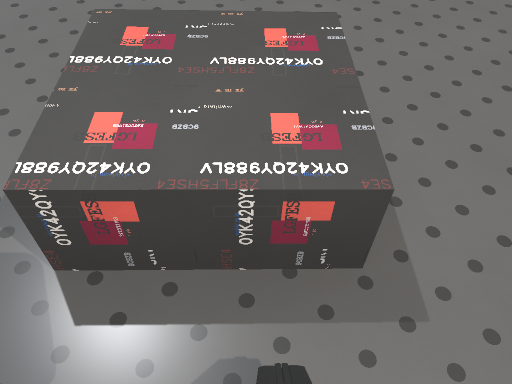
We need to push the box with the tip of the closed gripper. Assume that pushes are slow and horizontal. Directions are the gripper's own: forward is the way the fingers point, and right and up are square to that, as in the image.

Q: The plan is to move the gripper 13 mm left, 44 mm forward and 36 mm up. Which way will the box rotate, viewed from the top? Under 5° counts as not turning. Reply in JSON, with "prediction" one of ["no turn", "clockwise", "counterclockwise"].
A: {"prediction": "no turn"}

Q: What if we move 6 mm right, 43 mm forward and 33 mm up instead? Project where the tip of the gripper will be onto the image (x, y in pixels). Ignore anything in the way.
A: (288, 216)

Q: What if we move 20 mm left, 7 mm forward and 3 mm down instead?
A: (206, 373)
